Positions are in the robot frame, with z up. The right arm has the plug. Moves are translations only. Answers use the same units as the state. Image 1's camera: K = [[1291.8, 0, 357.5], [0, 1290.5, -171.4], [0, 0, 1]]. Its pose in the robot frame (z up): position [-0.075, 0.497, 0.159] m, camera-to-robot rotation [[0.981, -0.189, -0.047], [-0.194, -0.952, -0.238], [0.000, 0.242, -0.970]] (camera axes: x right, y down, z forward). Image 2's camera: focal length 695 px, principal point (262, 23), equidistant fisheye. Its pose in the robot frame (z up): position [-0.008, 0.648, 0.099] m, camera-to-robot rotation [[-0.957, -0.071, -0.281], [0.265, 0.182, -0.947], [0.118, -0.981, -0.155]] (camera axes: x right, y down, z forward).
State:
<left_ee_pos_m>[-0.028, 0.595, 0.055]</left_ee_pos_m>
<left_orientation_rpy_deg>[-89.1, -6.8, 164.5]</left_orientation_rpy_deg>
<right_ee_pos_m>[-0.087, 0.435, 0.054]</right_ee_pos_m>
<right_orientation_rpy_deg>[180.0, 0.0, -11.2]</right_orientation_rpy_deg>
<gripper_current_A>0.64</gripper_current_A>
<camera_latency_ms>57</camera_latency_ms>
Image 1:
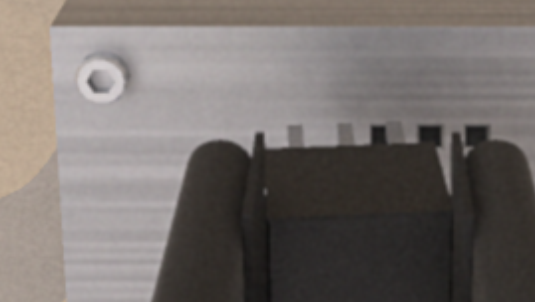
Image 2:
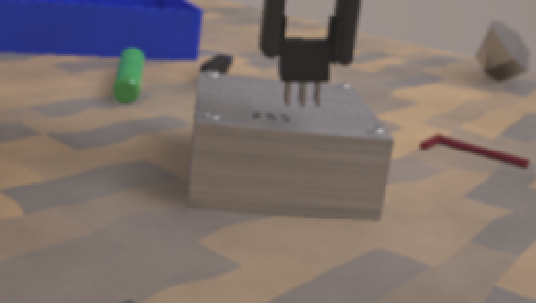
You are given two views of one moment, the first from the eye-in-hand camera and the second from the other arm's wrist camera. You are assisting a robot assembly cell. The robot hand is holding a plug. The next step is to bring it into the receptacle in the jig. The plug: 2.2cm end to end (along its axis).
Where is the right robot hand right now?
[-0.087, 0.435, 0.054]
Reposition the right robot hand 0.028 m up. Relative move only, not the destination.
[0.000, 0.000, 0.028]
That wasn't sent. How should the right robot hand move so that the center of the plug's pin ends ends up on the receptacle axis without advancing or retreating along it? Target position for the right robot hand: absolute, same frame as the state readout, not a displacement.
[-0.079, 0.429, 0.054]
